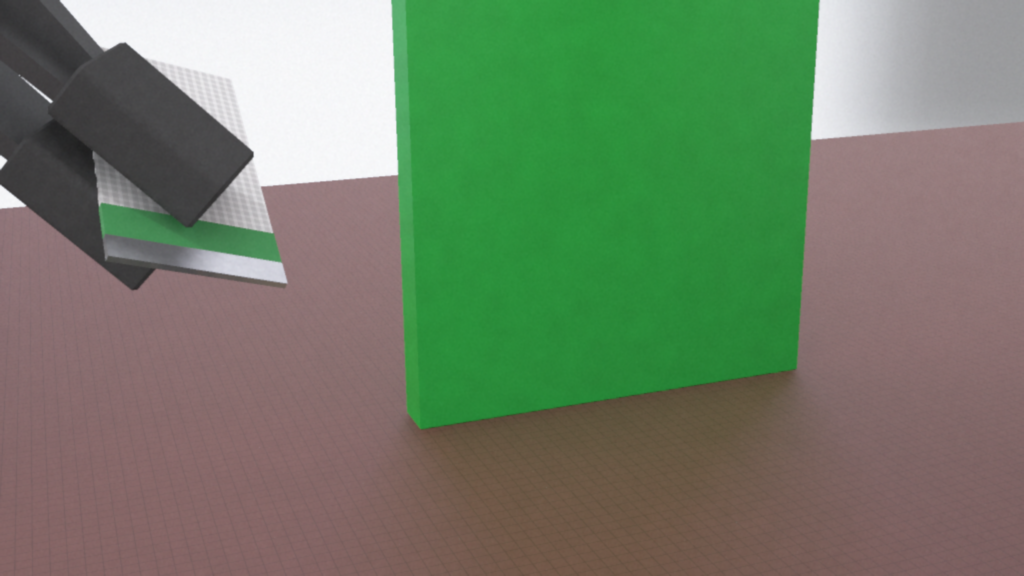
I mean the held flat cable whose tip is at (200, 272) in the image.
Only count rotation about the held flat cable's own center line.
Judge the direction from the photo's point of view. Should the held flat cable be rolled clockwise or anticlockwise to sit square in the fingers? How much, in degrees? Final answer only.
16 deg clockwise
